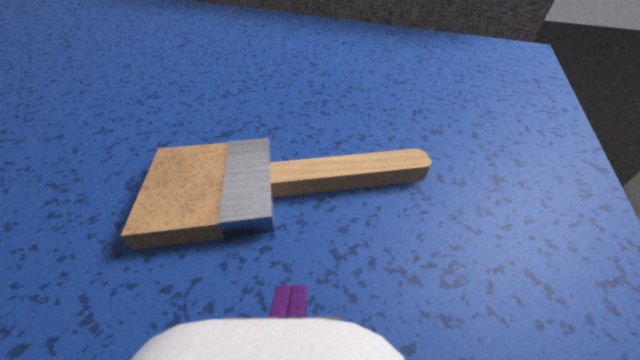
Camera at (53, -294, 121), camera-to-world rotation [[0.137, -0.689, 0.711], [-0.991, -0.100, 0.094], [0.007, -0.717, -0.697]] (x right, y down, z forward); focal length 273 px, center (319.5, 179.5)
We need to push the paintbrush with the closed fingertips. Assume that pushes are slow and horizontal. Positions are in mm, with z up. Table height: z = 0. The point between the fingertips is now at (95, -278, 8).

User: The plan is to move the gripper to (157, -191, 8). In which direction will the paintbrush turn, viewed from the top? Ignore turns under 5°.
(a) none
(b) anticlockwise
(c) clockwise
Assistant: c

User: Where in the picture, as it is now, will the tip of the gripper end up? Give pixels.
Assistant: (169, 179)
